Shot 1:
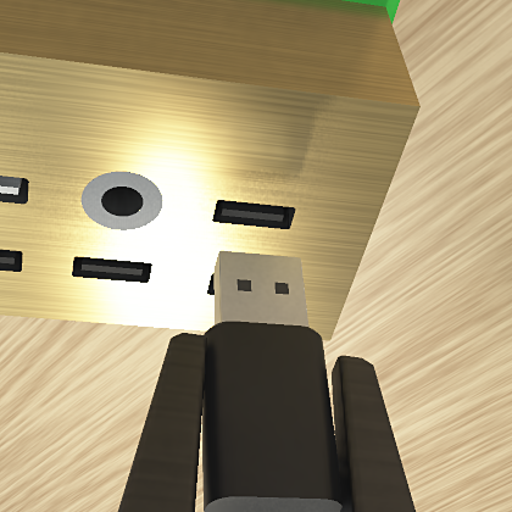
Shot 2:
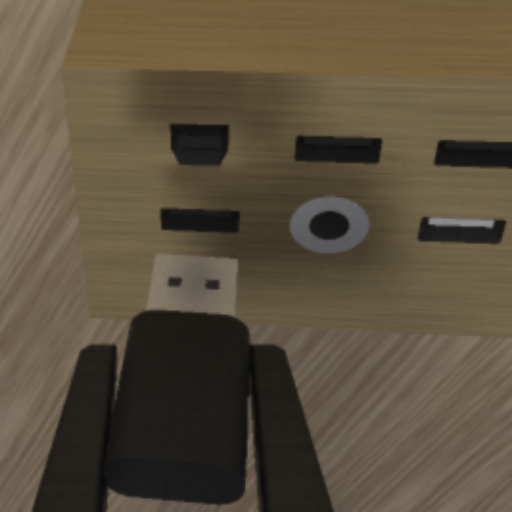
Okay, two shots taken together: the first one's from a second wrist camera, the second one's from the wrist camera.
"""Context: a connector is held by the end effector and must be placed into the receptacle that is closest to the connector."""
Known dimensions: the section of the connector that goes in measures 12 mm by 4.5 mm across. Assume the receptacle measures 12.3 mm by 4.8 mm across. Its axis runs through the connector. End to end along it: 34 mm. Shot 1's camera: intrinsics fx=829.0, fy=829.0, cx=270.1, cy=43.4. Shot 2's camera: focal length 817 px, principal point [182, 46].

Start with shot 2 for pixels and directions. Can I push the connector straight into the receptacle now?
No. Tilt the connector's rear end 4.7° farther from the camera, pivoting on its tip. Then guide it straight in.
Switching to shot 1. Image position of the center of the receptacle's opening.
[254, 214]
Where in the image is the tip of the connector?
[257, 262]
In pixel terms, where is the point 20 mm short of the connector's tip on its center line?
[266, 394]
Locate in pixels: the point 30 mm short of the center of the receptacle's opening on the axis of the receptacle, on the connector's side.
[265, 391]
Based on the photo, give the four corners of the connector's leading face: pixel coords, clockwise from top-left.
[219, 249], [301, 256], [293, 275], [213, 268]
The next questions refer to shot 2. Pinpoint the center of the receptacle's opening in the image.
[199, 220]
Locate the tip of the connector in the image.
[196, 266]
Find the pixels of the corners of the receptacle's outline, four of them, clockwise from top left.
[160, 207], [239, 210], [238, 233], [160, 230]
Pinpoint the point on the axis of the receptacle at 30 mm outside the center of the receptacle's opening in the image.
[188, 392]
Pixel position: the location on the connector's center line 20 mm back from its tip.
[184, 379]
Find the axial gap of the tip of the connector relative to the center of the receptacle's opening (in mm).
9.4
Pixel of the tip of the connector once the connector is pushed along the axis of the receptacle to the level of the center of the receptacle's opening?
[199, 220]
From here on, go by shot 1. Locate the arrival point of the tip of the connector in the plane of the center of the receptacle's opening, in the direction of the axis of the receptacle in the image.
[254, 214]
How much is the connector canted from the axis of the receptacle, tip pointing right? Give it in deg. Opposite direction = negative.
0.0
